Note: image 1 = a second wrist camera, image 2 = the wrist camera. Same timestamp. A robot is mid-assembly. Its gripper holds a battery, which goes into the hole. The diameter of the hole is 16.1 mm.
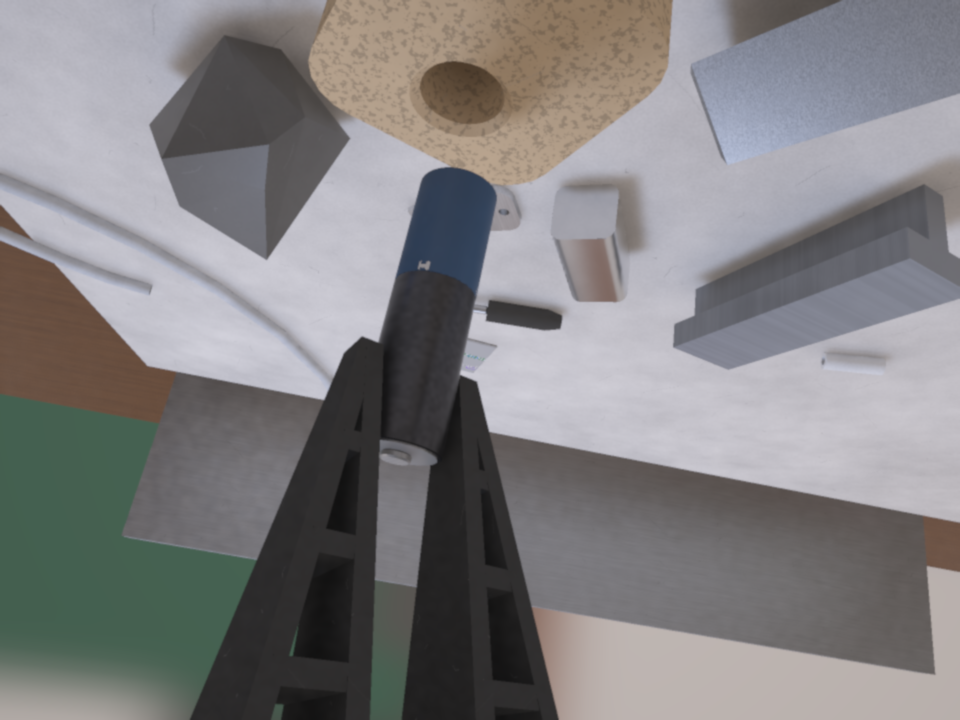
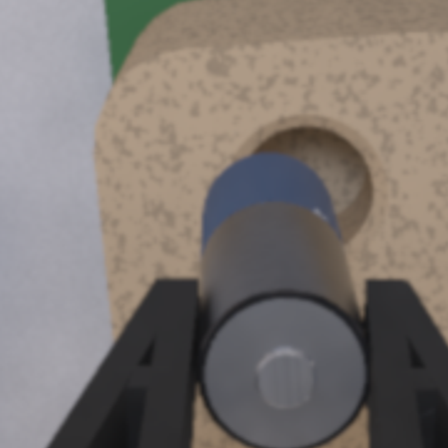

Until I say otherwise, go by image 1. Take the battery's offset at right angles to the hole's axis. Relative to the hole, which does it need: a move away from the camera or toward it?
toward

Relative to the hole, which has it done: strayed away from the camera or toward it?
away

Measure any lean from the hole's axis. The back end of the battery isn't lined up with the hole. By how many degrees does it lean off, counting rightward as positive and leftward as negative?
-1.9°

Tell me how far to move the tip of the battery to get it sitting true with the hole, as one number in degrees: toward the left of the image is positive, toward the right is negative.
1.9°

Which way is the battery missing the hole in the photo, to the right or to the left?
It's missing it to the right.
